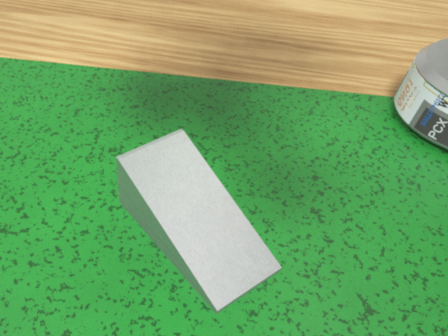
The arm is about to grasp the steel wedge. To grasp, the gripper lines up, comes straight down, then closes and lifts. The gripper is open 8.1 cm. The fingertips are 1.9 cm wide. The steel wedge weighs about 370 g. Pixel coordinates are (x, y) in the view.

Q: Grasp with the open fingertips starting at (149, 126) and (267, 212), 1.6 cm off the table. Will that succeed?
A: No.
